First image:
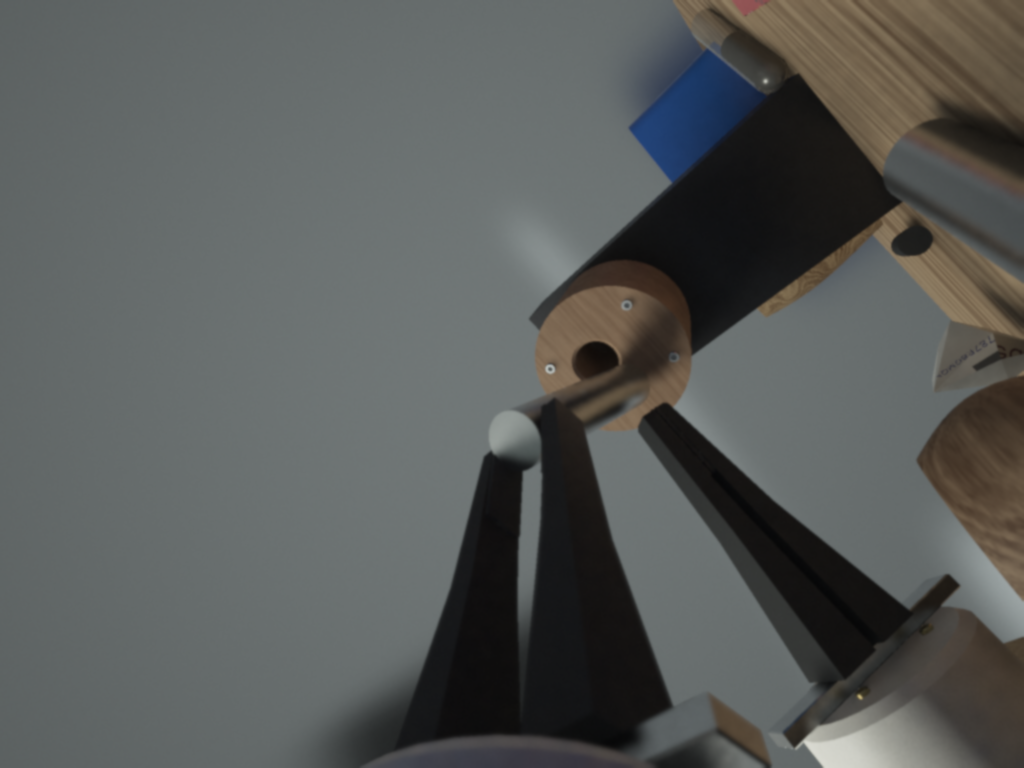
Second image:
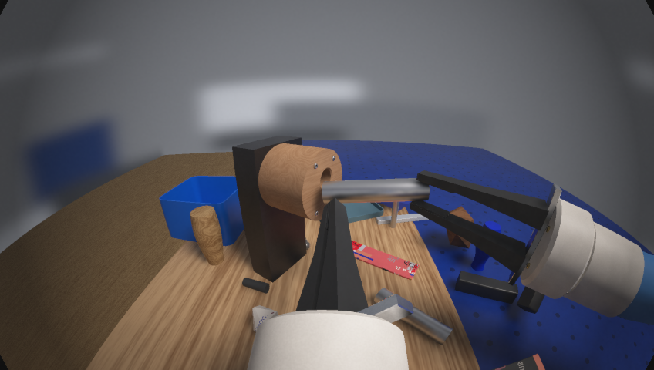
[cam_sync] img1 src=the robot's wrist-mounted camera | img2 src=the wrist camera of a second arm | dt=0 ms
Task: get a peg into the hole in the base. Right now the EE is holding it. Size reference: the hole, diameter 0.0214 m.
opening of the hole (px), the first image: (596, 362)
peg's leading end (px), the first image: (628, 385)
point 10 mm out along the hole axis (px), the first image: (593, 370)
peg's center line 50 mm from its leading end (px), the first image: (579, 409)
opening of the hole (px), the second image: (326, 179)
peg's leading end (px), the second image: (324, 192)
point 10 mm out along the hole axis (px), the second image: (335, 181)
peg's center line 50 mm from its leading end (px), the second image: (377, 190)
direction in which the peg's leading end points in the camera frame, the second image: [-0.97, 0.03, 0.23]
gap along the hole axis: 0.0080 m
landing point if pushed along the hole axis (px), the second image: (317, 190)
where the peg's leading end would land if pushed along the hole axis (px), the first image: (629, 379)

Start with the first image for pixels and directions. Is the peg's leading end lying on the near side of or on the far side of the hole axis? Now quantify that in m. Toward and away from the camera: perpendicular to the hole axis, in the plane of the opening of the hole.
far side, 0.0037 m

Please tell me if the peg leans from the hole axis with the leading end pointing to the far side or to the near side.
far side

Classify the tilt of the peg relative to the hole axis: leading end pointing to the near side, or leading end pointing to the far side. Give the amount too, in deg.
far side, 6°

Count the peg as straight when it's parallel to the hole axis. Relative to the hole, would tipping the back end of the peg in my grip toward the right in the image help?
Yes

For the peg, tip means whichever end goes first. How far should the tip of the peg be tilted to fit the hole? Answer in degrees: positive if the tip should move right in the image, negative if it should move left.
-20°

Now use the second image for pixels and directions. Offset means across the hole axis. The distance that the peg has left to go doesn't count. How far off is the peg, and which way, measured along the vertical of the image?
13.0 mm toward the bottom
